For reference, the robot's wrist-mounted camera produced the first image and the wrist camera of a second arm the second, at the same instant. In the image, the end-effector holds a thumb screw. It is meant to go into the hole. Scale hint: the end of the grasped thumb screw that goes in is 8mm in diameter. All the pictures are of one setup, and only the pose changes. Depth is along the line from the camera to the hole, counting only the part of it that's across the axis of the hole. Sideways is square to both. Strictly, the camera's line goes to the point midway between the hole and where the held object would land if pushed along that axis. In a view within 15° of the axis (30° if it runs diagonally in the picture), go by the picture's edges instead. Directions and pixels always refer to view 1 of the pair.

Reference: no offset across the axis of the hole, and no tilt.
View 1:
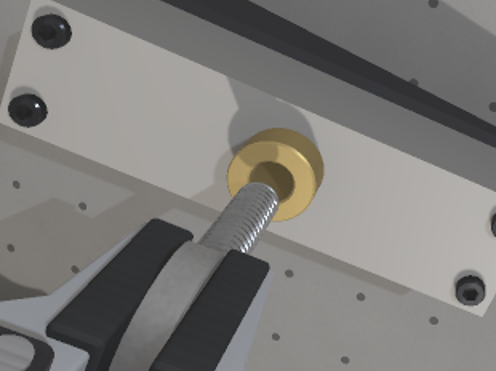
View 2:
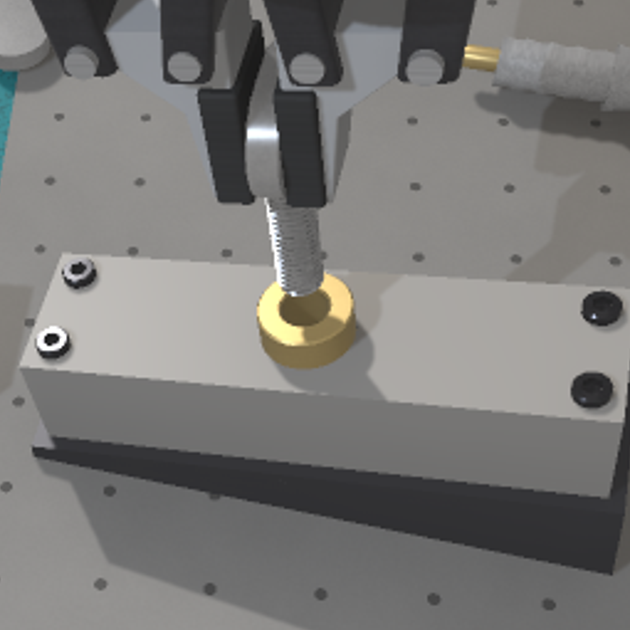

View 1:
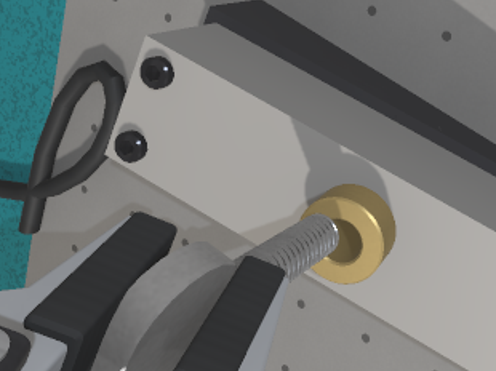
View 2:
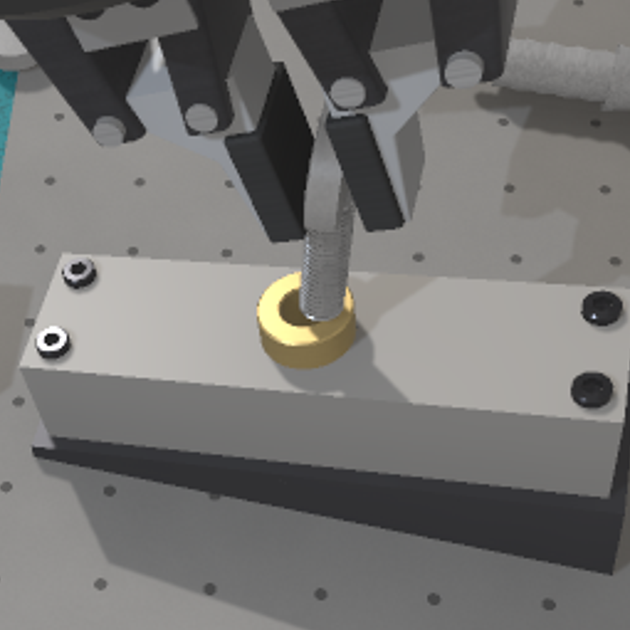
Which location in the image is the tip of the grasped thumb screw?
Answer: (321,233)
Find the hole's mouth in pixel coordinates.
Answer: (338,242)
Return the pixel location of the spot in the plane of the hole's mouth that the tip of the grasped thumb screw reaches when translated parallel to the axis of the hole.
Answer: (325,229)
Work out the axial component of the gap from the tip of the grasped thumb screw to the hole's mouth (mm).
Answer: 2

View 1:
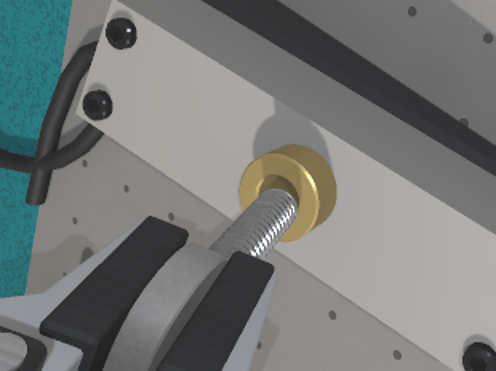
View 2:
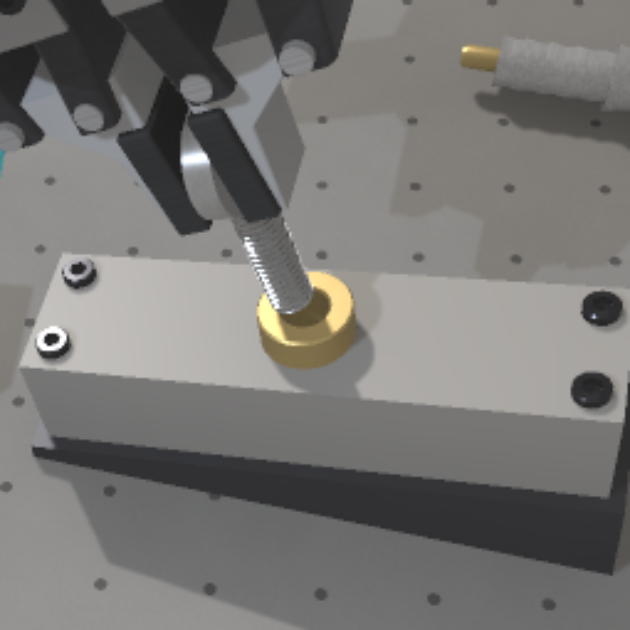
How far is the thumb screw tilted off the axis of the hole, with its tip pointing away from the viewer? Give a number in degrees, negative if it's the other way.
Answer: 6
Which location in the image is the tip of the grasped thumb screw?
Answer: (278,207)
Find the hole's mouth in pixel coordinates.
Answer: (277,198)
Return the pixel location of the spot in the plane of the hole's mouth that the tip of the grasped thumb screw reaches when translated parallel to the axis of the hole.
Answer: (285,202)
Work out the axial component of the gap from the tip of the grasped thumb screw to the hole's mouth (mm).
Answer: 2
